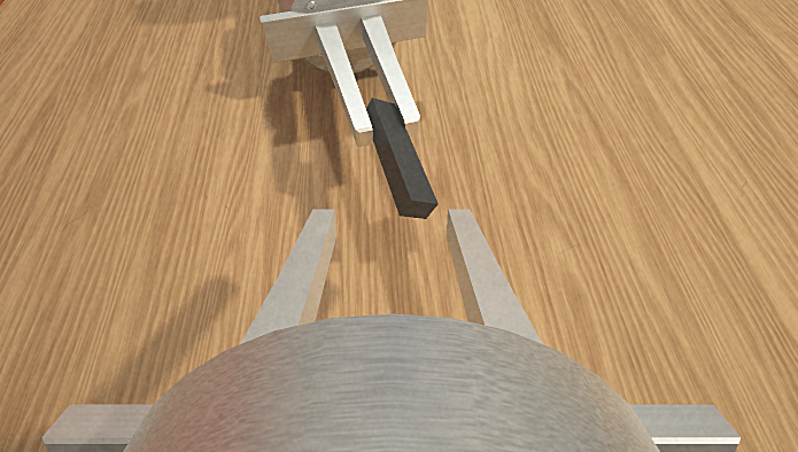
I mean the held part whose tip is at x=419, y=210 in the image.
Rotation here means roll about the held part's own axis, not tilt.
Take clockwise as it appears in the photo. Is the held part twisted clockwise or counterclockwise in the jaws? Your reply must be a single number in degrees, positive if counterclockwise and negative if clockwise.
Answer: -29.7

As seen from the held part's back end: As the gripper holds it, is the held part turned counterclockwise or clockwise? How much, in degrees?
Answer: 29.7 degrees counterclockwise

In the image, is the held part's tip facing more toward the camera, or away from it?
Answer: Toward

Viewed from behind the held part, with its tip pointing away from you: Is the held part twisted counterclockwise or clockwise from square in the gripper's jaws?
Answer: Counterclockwise
